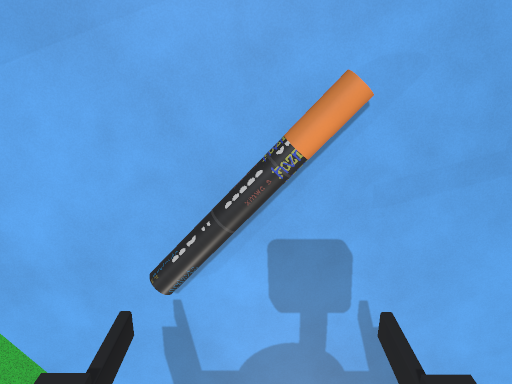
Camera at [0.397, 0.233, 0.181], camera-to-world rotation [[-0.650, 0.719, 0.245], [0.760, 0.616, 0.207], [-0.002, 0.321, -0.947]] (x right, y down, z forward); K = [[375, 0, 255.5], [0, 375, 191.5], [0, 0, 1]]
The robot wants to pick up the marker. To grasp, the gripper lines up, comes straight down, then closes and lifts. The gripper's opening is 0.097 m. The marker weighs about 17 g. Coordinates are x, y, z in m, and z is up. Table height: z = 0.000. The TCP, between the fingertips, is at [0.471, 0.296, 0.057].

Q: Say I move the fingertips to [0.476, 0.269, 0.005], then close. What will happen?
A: It's held firmly, and lifts cleanly.

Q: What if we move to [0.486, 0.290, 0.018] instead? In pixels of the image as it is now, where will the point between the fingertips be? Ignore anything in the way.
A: [227, 286]

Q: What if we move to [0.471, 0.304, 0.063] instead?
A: [272, 345]
